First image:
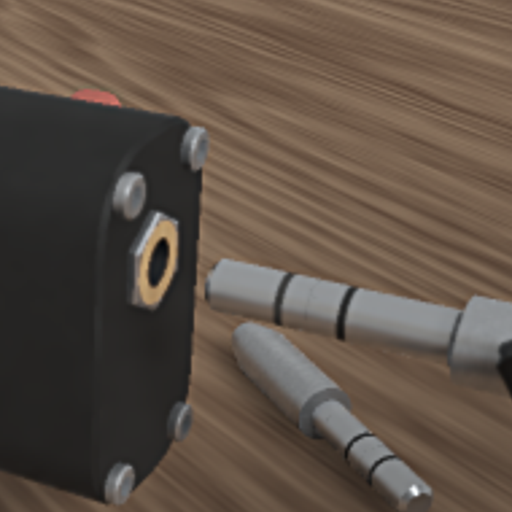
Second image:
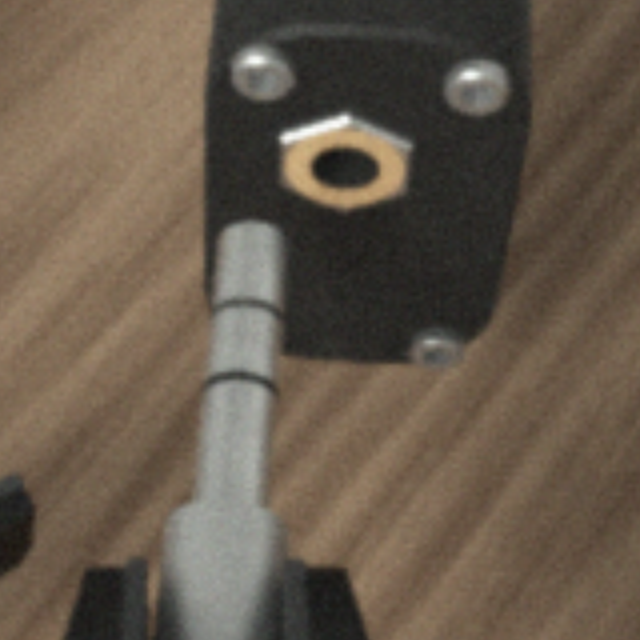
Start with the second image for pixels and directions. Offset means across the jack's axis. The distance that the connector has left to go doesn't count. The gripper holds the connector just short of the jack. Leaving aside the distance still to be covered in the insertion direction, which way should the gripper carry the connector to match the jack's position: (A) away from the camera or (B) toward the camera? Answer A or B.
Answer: A
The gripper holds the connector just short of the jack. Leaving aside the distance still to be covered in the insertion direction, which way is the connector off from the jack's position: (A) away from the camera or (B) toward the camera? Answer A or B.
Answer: B
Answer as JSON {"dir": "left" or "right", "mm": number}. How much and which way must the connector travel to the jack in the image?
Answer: {"dir": "right", "mm": 7.6}
